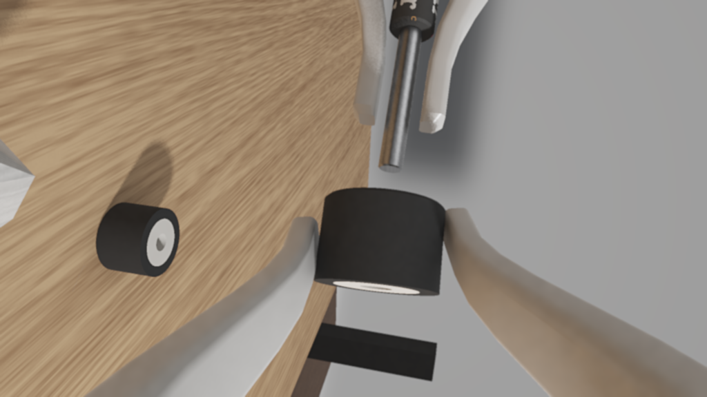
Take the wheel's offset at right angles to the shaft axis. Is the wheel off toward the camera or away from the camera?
toward the camera

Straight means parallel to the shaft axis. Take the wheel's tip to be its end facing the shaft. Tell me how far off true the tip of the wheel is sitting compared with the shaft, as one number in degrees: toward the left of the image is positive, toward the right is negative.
3°

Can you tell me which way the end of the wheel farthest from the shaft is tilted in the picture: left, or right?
Right

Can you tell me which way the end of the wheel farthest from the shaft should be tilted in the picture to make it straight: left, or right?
Left
